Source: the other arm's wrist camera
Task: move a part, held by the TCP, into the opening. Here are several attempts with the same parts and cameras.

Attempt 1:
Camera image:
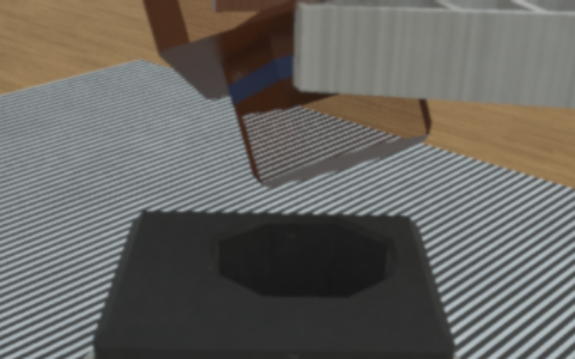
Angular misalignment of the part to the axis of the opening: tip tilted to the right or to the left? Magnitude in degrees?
right, 18 degrees

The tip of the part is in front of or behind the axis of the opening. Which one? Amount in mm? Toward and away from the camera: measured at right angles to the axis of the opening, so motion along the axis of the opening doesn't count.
in front, 1.6 mm

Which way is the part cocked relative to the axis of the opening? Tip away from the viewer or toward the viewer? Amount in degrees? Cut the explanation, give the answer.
toward, 24 degrees

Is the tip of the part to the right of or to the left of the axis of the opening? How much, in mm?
right, 6.0 mm
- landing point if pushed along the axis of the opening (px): (339, 258)

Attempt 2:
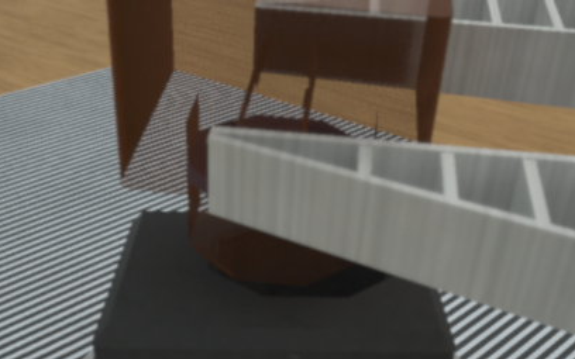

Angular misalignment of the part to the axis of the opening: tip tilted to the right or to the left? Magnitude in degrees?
left, 2 degrees

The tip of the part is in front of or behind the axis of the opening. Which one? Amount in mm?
in front, 0.6 mm

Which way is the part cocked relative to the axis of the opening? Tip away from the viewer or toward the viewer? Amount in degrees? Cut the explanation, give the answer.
away, 7 degrees

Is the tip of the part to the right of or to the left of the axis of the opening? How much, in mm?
left, 4.4 mm
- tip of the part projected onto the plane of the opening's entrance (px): (278, 254)

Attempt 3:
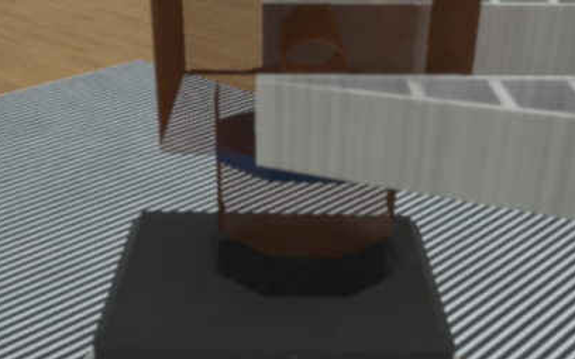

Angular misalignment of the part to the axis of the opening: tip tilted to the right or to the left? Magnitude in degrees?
0 degrees

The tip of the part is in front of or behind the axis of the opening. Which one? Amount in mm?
0.0 mm

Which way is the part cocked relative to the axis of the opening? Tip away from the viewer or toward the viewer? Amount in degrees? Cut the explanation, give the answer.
0 degrees

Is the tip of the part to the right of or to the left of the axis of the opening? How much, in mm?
0.0 mm
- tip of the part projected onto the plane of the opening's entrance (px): (303, 253)

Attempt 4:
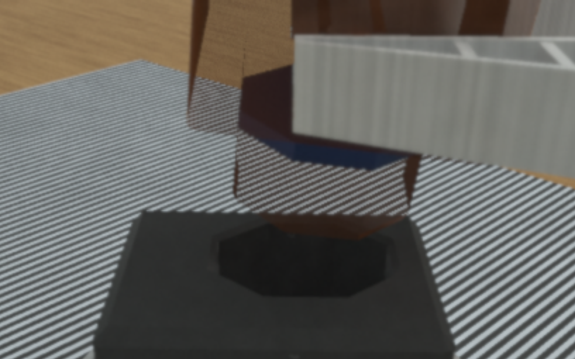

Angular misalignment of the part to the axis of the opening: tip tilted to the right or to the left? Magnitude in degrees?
left, 6 degrees

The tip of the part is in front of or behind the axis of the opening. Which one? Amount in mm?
0.0 mm

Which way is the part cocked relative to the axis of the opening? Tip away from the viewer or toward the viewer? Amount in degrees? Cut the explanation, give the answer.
away, 8 degrees

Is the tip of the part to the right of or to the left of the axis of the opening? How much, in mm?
right, 2.2 mm
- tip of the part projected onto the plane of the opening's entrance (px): (317, 253)

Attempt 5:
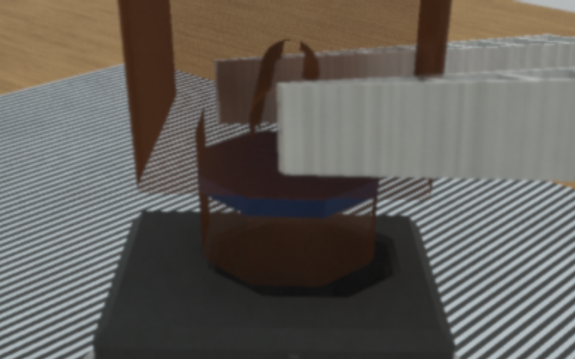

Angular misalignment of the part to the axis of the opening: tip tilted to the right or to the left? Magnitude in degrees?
right, 1 degree

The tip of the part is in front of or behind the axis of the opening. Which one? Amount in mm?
behind, 0.6 mm

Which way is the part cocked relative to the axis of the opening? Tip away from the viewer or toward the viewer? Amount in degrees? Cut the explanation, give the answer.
away, 2 degrees

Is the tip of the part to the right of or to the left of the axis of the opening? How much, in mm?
left, 2.5 mm
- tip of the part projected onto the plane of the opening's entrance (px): (289, 251)

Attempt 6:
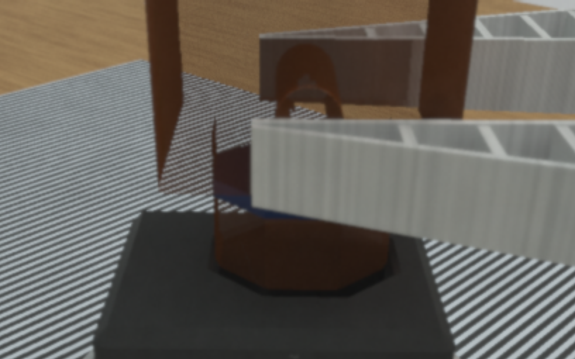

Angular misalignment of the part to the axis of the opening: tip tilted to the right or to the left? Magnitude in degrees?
0 degrees

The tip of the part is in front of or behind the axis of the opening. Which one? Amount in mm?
in front, 0.5 mm

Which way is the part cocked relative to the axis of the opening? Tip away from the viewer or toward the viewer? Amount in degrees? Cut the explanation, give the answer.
0 degrees

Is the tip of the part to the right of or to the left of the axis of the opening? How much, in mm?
left, 0.6 mm
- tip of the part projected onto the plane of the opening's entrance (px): (300, 254)

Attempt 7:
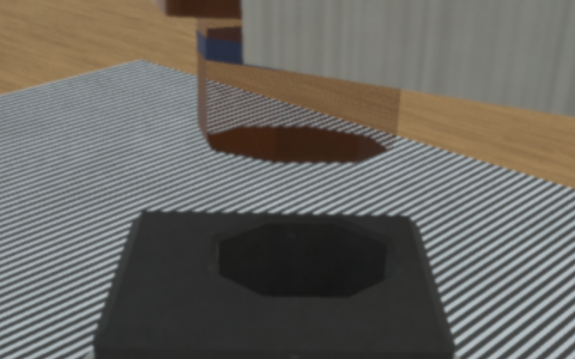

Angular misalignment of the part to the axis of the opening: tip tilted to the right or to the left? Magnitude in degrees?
left, 1 degree

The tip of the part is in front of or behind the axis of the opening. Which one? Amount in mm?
in front, 5.9 mm

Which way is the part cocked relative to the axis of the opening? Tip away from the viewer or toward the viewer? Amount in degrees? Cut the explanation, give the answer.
toward, 7 degrees

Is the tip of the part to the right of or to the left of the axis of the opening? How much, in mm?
left, 1.8 mm
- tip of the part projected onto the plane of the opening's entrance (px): (292, 268)

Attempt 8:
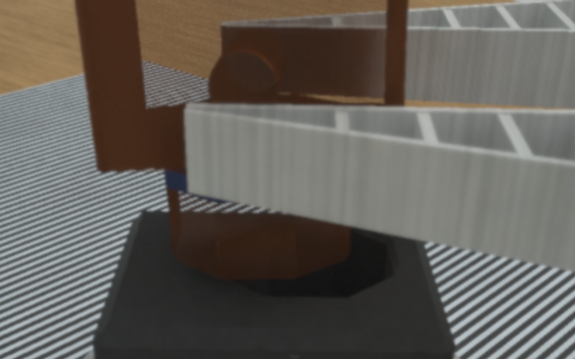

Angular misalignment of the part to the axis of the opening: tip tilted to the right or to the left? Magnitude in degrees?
right, 3 degrees

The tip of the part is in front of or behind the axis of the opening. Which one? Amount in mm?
in front, 4.2 mm

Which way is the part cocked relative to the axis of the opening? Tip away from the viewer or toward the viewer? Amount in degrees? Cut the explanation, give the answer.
toward, 5 degrees

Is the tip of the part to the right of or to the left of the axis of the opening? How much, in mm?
left, 6.7 mm
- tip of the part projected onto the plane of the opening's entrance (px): (263, 263)
